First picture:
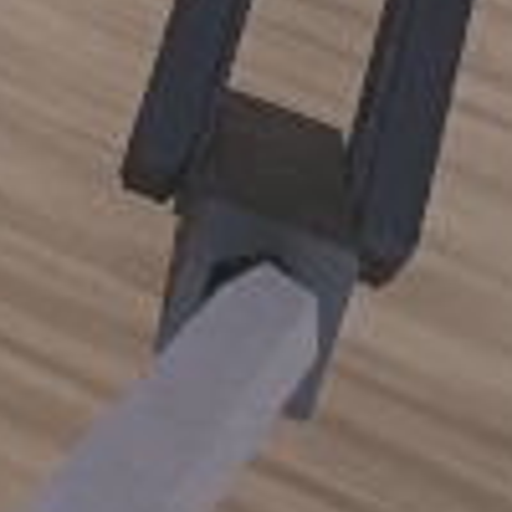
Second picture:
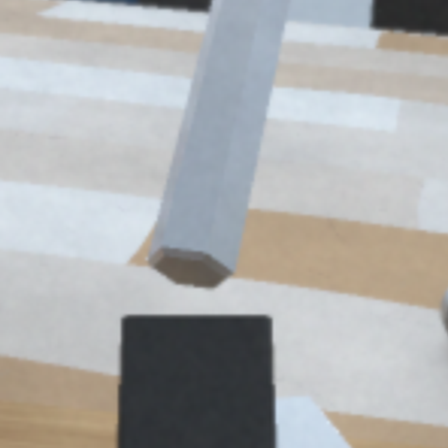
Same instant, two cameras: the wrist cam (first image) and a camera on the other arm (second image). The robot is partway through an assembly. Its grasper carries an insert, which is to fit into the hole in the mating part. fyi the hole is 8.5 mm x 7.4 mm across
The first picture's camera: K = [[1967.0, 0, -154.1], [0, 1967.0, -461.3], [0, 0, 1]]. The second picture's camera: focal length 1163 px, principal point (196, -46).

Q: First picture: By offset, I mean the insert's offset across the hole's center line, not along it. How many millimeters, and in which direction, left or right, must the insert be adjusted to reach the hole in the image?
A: 1.0 mm, left
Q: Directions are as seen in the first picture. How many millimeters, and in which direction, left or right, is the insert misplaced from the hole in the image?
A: 1.0 mm, right
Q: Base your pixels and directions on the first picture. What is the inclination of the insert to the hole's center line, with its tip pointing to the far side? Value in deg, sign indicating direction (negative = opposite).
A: 1
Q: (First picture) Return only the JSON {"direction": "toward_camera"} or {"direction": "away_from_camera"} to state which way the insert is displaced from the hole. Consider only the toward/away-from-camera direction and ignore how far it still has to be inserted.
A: {"direction": "toward_camera"}
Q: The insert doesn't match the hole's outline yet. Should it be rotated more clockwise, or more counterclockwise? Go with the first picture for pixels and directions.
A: It should be rotated more clockwise.
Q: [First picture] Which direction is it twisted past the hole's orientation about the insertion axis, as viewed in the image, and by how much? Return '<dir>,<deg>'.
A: counterclockwise,20
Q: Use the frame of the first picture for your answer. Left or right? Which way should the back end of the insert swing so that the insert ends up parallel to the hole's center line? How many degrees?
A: Right, 12 deg
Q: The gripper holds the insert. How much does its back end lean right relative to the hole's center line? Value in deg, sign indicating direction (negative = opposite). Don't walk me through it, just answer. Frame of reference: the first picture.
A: -12
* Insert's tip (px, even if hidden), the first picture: (271, 316)
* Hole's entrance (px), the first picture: (255, 309)
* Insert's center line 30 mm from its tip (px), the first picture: (146, 476)
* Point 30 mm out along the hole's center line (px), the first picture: (249, 491)
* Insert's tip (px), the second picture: (188, 272)
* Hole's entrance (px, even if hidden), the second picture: (196, 340)
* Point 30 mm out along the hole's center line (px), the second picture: (196, 17)
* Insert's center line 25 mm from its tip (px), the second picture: (246, 21)
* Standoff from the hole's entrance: 4.9 mm
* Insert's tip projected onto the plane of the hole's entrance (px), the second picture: (188, 334)
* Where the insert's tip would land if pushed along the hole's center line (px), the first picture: (271, 292)
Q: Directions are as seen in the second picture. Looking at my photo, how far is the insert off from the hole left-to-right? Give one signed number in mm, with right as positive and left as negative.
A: -0.6 mm
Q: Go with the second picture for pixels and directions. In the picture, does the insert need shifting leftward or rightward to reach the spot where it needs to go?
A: It needs shifting rightward.
